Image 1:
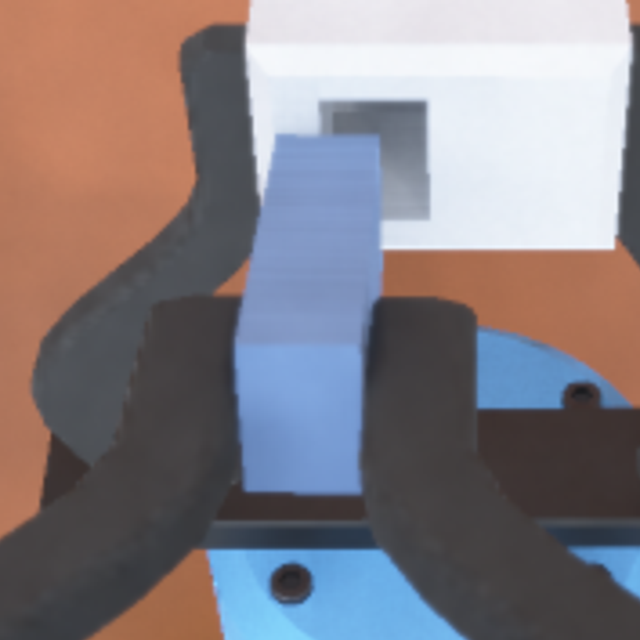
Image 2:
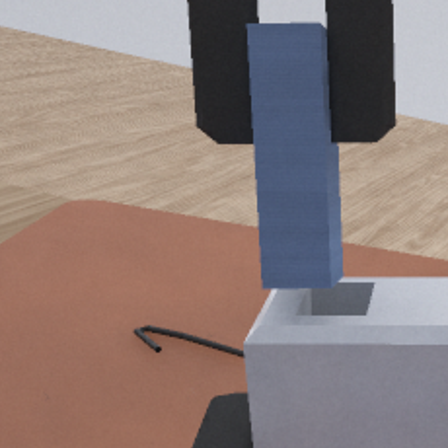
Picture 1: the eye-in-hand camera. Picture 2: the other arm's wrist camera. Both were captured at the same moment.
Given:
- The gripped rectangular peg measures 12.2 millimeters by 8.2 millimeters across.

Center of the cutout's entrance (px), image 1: [375, 161]
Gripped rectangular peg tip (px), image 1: [330, 202]
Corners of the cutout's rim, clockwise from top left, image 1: [318, 99], [428, 99], [429, 219], [325, 219]
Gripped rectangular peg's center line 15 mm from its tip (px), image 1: [317, 302]
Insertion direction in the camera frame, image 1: [-0.01, -0.70, 0.72]
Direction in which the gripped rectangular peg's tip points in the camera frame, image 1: [0.00, -0.54, 0.84]
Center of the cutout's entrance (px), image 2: [336, 298]
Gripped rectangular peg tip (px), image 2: [304, 282]
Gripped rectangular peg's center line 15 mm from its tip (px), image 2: [298, 159]
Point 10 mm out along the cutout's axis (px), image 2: [332, 221]
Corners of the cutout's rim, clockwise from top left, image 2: [309, 282], [374, 282], [366, 315], [295, 315]
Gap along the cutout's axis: 2.8 mm
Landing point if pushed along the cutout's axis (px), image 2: [306, 303]
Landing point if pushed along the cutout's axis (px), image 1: [331, 179]
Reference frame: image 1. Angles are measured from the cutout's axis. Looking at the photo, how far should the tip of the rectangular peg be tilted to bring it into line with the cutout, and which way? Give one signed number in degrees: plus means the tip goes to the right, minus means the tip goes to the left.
-1.6°
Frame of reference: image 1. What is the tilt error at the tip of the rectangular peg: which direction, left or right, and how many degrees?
Right, 1.6°
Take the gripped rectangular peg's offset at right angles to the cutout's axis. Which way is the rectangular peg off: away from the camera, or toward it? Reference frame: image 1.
away
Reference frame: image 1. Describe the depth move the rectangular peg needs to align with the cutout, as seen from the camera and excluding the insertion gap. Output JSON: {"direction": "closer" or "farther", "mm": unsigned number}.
{"direction": "closer", "mm": 2.3}
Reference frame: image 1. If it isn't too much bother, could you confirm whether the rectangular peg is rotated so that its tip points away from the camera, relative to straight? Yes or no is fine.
Yes
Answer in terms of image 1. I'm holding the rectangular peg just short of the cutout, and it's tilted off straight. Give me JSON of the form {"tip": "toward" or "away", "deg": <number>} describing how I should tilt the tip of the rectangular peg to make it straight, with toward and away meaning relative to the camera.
{"tip": "toward", "deg": 11.5}
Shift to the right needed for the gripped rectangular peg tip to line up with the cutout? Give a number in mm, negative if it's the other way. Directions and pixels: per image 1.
3.5
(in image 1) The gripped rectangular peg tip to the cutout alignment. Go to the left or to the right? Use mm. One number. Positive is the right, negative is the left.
3.5
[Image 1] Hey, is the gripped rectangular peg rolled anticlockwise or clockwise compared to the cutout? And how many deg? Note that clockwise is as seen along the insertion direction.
0.0°
